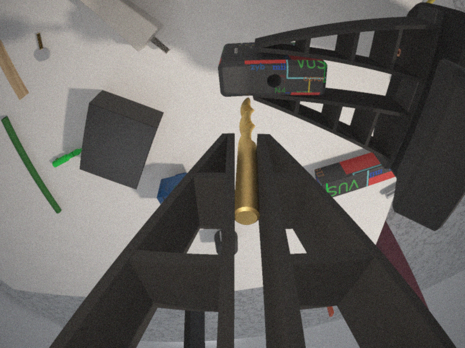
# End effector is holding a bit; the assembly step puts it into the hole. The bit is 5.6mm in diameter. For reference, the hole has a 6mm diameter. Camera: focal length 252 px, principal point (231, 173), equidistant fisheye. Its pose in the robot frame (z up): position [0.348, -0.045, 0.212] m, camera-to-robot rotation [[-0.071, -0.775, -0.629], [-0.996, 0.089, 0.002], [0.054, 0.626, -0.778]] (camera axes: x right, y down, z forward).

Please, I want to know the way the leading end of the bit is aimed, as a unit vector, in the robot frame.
[-0.03, -0.11, -0.99]

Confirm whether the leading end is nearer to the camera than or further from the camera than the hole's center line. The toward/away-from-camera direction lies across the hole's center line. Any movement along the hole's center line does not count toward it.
further

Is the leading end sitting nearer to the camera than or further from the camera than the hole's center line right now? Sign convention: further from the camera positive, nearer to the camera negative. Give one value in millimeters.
7.1

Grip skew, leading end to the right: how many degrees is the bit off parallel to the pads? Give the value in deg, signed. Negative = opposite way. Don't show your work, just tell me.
3

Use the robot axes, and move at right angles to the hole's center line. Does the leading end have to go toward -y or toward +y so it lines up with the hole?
-y

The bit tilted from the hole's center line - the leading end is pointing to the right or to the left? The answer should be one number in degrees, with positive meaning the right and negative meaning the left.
1

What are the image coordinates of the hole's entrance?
(274, 80)

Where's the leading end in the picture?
(247, 103)

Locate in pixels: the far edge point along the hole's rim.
(275, 87)

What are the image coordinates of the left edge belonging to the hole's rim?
(267, 82)

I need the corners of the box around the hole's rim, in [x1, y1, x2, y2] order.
[267, 74, 281, 87]

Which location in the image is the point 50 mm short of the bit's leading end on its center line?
(247, 177)

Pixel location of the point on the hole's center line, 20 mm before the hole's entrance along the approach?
(281, 100)

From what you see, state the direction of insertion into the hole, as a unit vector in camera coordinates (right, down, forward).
[0.03, -0.65, 0.76]

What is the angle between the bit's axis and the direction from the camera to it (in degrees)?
21°

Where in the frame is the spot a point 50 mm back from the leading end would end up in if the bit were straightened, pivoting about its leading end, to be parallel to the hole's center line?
(252, 185)

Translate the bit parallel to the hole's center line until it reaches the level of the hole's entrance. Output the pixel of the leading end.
(247, 101)
